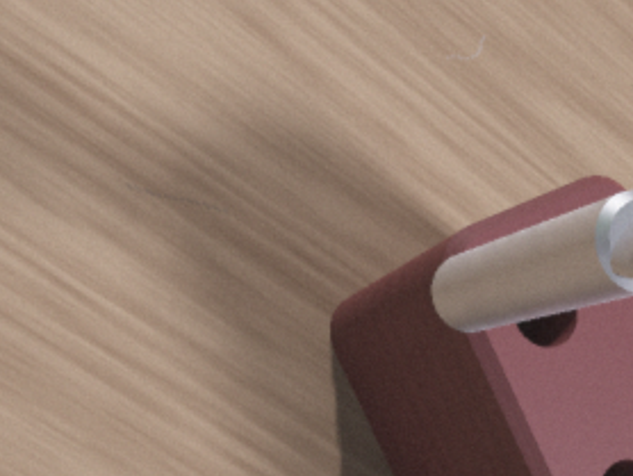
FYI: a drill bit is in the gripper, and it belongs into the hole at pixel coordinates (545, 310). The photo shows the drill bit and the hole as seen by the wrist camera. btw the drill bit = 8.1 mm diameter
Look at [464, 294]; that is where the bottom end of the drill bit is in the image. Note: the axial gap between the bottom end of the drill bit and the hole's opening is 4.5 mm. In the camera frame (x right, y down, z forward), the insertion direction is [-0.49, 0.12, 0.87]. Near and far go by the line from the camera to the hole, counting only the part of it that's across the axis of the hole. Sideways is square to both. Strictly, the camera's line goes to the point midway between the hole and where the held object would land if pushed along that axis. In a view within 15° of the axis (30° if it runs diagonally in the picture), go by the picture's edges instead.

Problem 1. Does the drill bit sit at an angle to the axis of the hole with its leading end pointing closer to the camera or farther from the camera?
Farther
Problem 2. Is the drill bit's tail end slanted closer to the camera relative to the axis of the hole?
Yes
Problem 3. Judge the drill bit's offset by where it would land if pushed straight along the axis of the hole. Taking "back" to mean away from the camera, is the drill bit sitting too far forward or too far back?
too far forward
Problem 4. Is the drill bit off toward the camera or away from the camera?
toward the camera
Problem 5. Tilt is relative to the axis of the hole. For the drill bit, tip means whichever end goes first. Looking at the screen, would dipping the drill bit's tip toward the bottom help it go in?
Yes
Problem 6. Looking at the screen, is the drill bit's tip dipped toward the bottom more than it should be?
No
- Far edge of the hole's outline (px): [573, 297]
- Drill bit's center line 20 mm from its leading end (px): [561, 264]
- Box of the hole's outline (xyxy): [512, 273, 577, 347]
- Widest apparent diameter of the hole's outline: 76 px
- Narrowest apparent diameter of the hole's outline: 63 px
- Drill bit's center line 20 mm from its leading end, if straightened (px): [565, 245]
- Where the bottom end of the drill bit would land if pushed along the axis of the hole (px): [445, 303]
